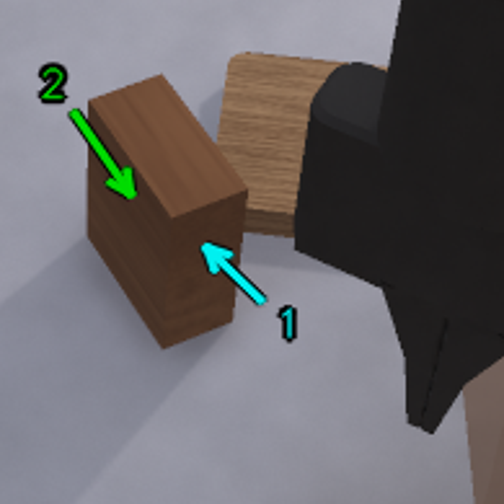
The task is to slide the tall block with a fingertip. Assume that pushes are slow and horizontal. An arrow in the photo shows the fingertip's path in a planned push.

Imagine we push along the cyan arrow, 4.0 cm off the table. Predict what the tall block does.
It slides along with almost no turn.
